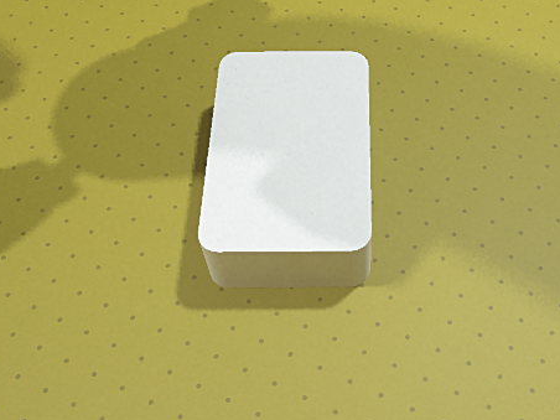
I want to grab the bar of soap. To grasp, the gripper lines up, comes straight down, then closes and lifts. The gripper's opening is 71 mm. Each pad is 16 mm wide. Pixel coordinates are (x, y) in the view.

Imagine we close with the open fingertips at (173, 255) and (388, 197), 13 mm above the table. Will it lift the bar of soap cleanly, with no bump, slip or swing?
Yes.
